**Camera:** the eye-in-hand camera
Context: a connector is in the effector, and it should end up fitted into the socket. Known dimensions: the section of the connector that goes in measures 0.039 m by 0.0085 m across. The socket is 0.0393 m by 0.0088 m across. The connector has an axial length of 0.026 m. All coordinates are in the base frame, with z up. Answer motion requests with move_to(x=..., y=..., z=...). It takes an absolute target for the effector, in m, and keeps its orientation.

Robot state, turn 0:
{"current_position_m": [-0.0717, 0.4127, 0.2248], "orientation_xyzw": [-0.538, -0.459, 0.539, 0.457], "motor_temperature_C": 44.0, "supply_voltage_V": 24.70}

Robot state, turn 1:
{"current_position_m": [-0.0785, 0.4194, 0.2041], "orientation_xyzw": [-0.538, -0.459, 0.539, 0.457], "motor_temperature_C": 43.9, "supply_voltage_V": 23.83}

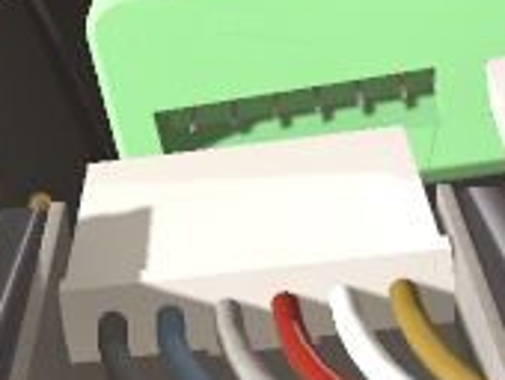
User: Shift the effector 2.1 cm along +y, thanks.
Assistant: move_to(x=-0.0785, y=0.4404, z=0.2041)

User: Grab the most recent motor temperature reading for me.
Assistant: 43.9 C
